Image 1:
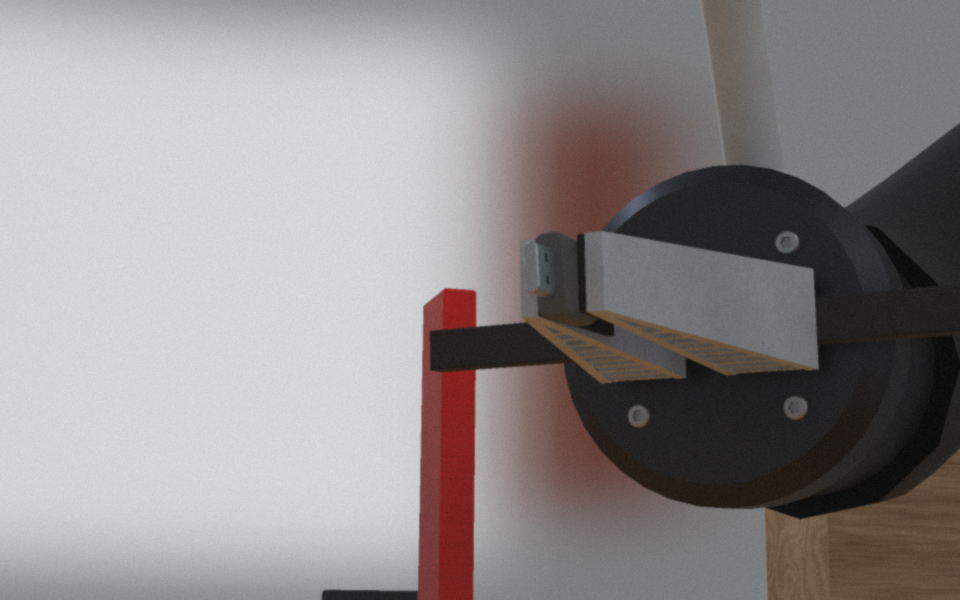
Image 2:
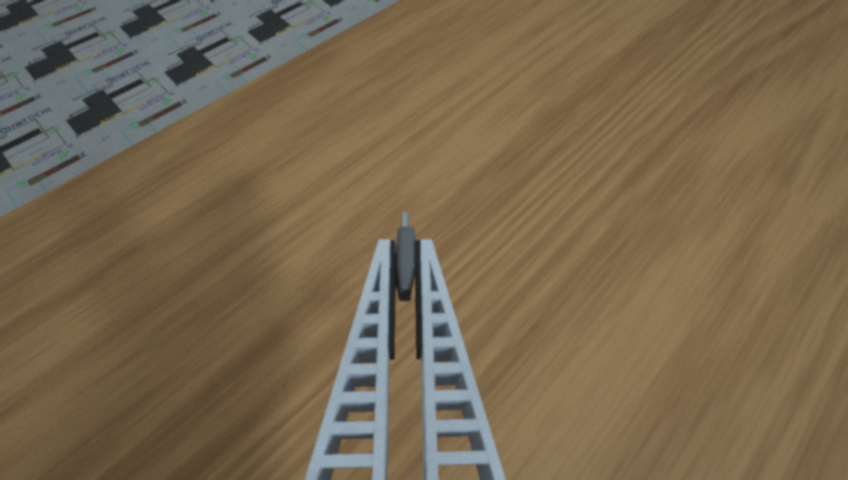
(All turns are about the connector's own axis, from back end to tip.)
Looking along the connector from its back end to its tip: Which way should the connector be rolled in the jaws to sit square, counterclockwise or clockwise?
counterclockwise
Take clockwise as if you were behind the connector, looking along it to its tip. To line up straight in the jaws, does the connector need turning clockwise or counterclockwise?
counterclockwise
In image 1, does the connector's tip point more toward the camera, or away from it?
toward
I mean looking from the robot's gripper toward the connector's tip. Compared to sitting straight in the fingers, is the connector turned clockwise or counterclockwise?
clockwise
